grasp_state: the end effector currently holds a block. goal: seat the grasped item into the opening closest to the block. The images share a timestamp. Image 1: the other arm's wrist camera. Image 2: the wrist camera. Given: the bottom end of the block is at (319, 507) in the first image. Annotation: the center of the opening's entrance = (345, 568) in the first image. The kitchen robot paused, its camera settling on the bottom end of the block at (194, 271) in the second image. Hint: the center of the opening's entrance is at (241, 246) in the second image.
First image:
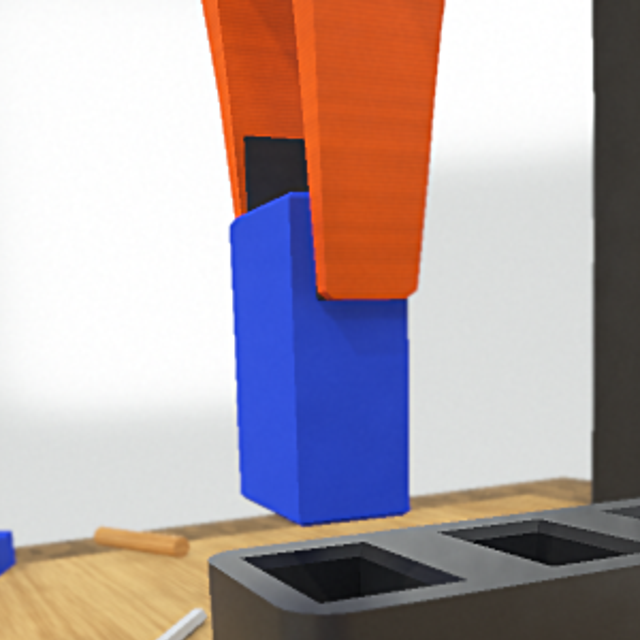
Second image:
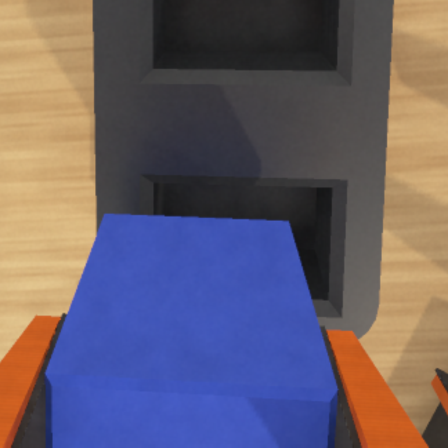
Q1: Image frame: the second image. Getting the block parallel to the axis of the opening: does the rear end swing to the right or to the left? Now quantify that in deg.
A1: left, 2°

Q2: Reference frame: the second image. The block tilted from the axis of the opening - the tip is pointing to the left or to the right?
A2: left

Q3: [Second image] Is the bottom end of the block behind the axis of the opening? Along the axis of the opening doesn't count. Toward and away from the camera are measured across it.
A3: yes

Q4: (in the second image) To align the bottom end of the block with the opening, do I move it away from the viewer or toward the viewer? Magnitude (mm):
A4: toward, 1.0 mm

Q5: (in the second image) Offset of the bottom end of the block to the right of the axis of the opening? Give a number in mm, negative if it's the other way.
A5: -7.1

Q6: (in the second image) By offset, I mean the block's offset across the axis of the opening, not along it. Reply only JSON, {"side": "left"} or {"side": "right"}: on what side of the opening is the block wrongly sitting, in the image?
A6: {"side": "left"}
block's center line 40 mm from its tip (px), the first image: (312, 245)
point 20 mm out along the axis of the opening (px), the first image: (340, 438)
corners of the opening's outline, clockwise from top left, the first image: (255, 558), (359, 545), (449, 579), (327, 598)
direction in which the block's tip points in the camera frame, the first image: [0.03, 0.98, 0.20]
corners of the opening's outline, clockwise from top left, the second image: (152, 186), (334, 191), (329, 305), (152, 298)
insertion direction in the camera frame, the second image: [0.10, -0.17, 0.98]
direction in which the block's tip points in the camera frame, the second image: [0.07, -0.17, 0.98]
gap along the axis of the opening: 8.7 mm
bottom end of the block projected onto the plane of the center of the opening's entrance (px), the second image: (196, 249)
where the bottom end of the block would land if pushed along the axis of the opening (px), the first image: (321, 560)

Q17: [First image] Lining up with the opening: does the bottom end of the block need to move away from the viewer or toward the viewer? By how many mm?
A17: toward, 6.2 mm

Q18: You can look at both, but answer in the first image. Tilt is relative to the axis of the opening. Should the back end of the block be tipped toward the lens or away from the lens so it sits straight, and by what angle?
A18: Away from the lens, 2°

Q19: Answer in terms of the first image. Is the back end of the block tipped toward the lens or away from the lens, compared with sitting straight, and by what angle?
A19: Toward the lens, 2°
